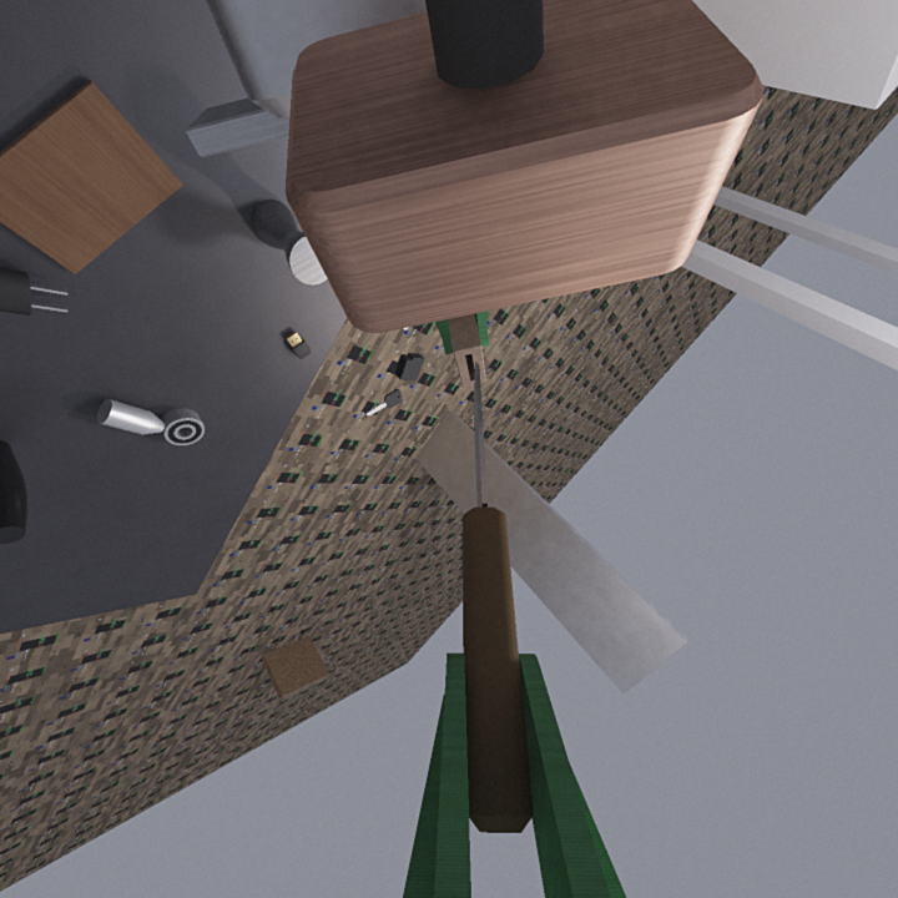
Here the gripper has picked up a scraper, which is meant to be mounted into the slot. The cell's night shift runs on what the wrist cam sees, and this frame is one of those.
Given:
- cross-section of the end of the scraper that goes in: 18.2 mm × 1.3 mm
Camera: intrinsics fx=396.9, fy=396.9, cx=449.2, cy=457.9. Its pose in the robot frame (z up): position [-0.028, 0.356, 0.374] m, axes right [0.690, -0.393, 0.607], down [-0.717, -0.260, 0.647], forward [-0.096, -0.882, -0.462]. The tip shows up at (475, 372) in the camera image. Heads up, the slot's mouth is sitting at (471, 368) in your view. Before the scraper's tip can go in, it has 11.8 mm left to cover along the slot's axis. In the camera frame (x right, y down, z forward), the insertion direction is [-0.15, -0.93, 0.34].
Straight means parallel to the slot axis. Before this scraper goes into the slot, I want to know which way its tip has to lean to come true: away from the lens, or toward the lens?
Toward the lens
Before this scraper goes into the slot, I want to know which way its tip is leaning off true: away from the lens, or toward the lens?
Away from the lens
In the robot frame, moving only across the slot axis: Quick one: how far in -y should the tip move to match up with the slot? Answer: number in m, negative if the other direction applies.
0.015
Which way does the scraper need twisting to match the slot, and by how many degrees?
Counterclockwise, 10°
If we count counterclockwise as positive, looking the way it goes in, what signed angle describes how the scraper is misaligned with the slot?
-10°
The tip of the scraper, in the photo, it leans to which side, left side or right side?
right
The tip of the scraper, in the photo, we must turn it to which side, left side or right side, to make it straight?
left
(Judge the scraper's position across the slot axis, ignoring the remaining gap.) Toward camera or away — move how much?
15 mm away from the camera.
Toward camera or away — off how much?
15 mm toward the camera.
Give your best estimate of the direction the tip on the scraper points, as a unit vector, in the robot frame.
[0.50, -0.37, -0.79]
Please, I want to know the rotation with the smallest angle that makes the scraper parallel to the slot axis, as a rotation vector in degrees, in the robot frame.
[18, 1, 11]
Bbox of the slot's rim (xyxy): [464, 353, 476, 381]
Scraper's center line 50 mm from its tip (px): (481, 488)
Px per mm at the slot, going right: 2.5
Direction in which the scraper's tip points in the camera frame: [0.01, -0.77, 0.64]
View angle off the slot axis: 58°
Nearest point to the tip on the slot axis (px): (476, 394)
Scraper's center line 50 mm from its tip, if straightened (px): (504, 510)
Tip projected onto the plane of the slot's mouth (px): (469, 344)
